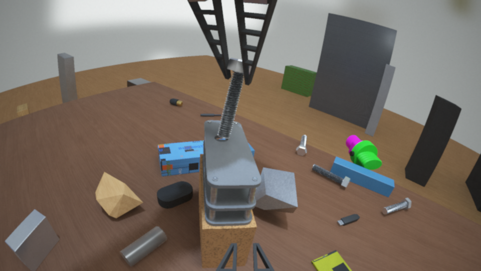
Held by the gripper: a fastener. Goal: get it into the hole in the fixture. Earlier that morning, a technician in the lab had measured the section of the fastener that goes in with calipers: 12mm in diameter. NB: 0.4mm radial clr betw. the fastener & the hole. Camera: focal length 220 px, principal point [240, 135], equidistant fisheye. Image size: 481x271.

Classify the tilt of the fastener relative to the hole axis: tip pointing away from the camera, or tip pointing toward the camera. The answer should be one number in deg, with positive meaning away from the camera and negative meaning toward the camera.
-8.4

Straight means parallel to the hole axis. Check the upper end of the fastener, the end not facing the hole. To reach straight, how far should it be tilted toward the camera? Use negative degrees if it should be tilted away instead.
8.4°

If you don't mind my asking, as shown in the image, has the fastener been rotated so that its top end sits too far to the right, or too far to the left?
Its top end sits 6.9° too far to the right.
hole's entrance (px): [221, 138]
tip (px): [223, 136]
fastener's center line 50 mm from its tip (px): [236, 82]
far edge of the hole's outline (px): [221, 135]
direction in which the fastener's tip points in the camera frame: [-0.24, 0.92, 0.31]
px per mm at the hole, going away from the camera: 0.5
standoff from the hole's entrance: 3 mm
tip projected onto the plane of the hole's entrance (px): [223, 139]
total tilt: 10.9 deg
